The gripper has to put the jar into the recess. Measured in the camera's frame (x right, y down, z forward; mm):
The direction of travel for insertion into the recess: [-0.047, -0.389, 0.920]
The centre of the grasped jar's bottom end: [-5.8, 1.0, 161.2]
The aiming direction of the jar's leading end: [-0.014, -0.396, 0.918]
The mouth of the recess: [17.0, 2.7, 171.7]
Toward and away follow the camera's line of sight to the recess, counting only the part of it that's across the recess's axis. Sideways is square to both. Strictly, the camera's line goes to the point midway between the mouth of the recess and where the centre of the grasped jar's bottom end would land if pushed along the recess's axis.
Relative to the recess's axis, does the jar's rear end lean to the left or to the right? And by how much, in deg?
1.9° left
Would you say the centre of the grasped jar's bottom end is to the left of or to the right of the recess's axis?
Left
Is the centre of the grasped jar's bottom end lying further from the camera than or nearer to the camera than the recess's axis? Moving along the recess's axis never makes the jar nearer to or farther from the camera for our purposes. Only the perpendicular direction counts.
Nearer
